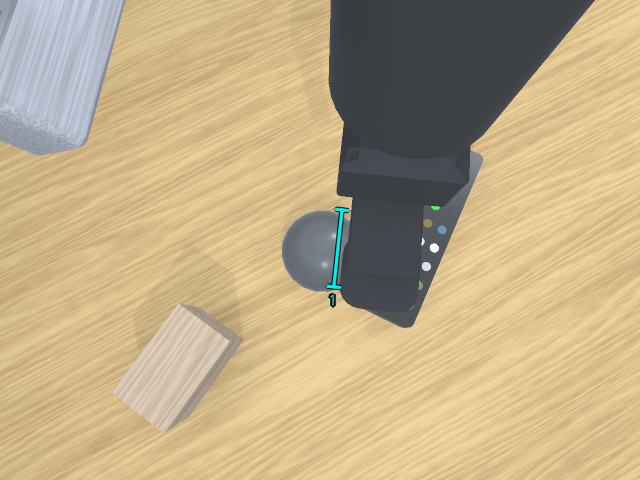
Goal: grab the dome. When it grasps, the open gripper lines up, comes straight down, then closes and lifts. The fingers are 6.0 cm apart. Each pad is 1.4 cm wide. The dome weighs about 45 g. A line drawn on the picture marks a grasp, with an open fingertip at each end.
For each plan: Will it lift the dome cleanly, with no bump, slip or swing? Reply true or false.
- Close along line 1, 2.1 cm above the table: false
